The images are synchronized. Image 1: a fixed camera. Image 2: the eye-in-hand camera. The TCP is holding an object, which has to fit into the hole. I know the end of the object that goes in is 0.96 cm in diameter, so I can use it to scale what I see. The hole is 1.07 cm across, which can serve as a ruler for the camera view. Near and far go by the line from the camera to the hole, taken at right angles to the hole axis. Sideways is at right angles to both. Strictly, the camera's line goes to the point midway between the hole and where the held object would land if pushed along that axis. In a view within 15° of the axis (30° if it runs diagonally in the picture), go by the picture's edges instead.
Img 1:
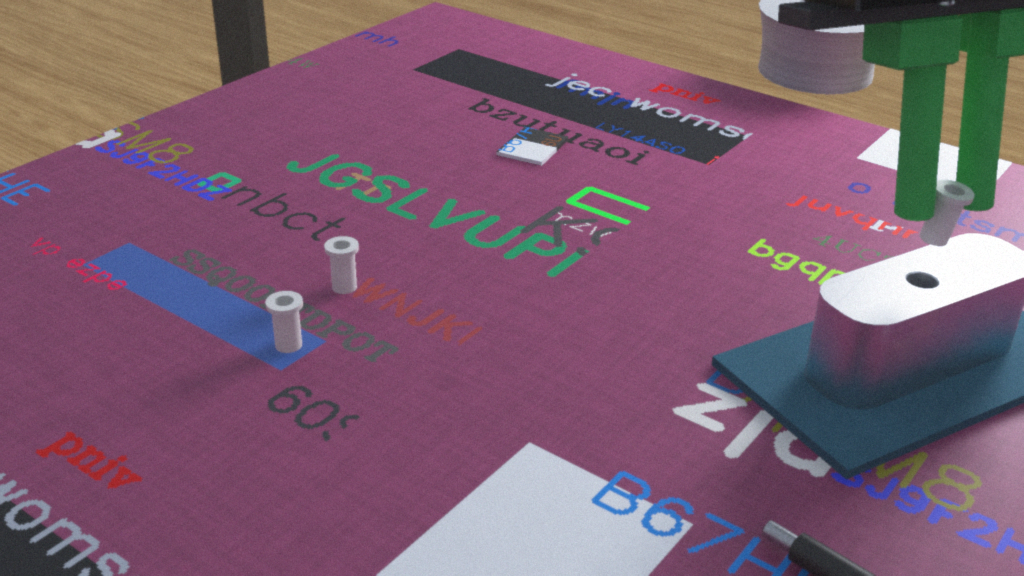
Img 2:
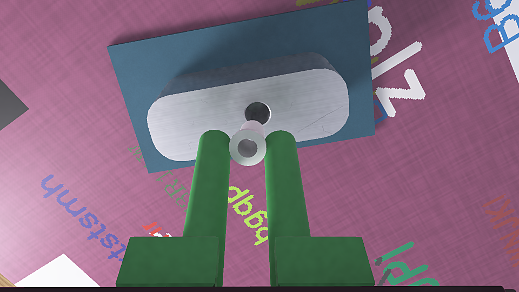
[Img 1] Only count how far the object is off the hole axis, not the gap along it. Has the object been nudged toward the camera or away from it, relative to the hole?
Away from it
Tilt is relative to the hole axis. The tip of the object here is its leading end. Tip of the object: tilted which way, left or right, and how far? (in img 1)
8° to the left
